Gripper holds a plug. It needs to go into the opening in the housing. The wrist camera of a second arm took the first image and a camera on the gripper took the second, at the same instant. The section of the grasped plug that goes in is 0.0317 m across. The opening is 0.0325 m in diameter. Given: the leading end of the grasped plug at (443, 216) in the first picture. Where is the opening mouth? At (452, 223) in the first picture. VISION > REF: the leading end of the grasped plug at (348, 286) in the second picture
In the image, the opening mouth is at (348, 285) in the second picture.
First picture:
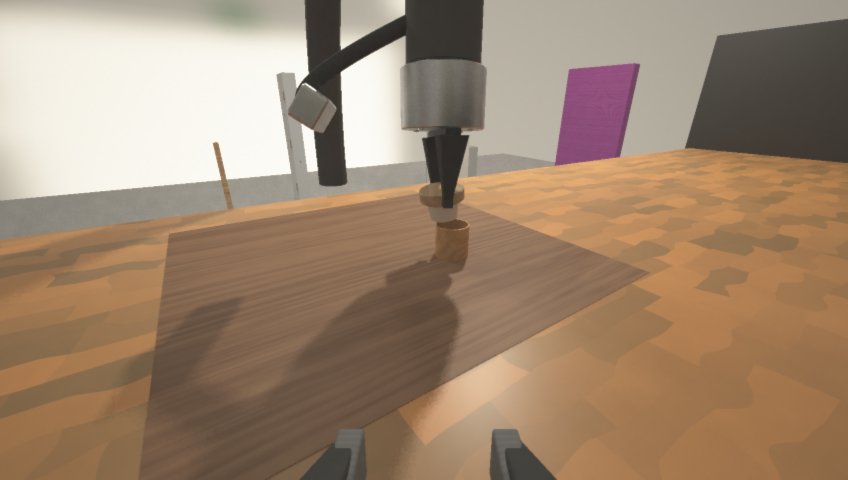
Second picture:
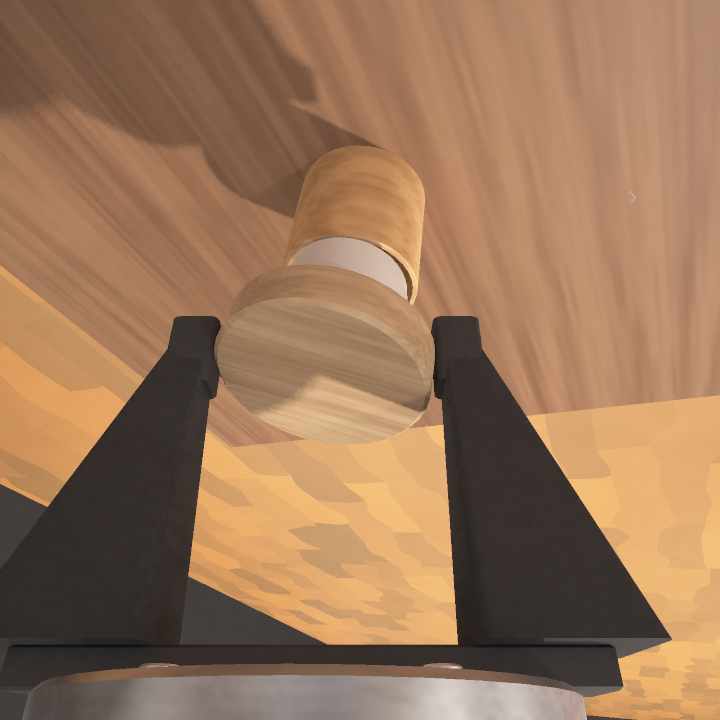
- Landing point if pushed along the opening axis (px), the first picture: (443, 224)
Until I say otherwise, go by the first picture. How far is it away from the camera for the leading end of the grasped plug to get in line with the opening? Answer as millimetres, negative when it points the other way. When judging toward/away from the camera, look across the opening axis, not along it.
1.1
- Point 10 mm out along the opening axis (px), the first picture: (452, 214)
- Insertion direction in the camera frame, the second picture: [0.12, -0.82, 0.56]
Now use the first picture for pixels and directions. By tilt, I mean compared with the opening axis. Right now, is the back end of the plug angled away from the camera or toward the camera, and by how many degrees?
Toward the camera, 5 degrees
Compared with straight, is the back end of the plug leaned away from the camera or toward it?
Toward the camera
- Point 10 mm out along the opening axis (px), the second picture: (343, 316)
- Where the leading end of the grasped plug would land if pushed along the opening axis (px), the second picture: (352, 261)
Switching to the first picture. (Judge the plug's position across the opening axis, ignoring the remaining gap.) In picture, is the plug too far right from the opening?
No
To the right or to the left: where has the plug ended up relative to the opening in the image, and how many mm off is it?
To the left, 9.0 mm
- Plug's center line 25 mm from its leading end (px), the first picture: (441, 193)
